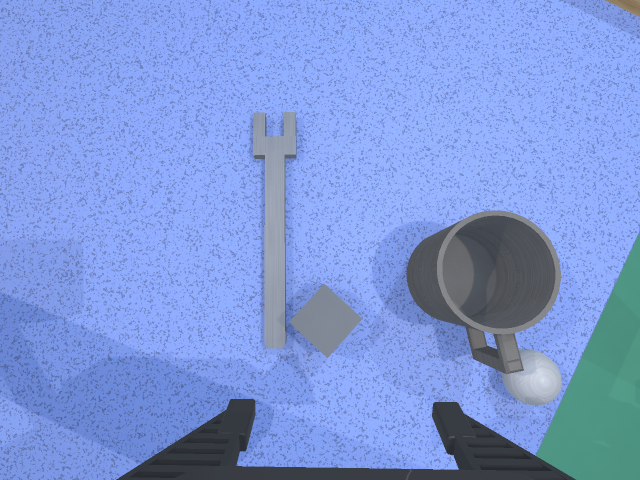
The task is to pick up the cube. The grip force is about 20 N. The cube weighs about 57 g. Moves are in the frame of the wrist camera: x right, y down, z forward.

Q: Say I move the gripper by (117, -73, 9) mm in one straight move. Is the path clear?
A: Yes

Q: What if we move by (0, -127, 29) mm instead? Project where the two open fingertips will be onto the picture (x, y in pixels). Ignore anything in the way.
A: (265, 117) and (414, 119)

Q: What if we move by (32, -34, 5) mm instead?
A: (334, 321) and (505, 324)

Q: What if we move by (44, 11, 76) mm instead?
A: (349, 371) and (469, 373)

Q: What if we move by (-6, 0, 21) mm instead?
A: (250, 387) and (406, 389)
